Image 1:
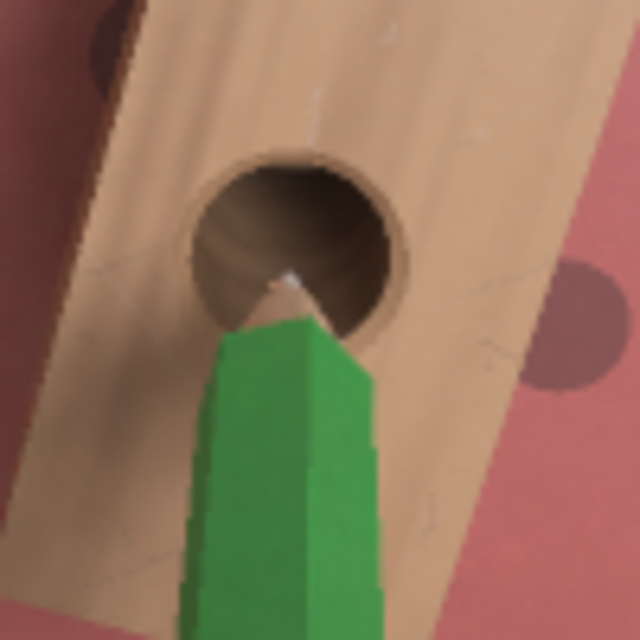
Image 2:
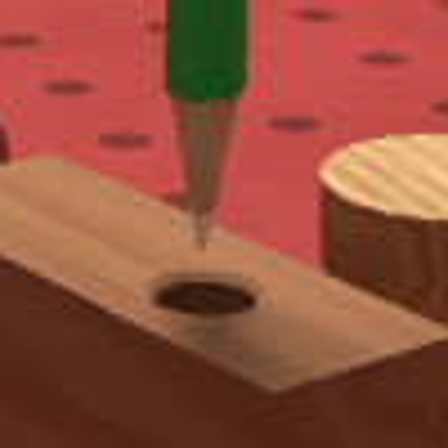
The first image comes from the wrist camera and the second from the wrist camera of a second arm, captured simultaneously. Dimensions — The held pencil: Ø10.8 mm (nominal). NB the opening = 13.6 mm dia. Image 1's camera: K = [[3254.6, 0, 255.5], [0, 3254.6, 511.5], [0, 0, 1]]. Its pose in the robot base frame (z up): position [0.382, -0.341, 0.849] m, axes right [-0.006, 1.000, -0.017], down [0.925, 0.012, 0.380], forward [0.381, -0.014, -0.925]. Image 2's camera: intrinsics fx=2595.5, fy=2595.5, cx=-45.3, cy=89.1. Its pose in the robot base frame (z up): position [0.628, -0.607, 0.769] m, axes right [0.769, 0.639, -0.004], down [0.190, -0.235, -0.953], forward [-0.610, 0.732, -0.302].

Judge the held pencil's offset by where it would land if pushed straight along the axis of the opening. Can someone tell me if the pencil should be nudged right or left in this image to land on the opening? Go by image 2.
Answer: It should be nudged right.
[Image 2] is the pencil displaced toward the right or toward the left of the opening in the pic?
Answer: toward the left
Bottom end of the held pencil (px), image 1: [287, 281]
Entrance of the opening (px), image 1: [290, 264]
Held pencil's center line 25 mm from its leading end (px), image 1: [284, 415]
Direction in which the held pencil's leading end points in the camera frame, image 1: [0.02, -0.38, 0.92]
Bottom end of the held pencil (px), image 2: [201, 249]
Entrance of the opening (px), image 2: [205, 292]
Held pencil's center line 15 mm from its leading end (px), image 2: [203, 141]
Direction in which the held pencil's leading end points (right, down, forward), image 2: [0.01, 0.95, 0.30]
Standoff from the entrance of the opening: 5.8 mm
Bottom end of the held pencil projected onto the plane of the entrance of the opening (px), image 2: [200, 291]
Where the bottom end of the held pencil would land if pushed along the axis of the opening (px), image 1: [288, 253]
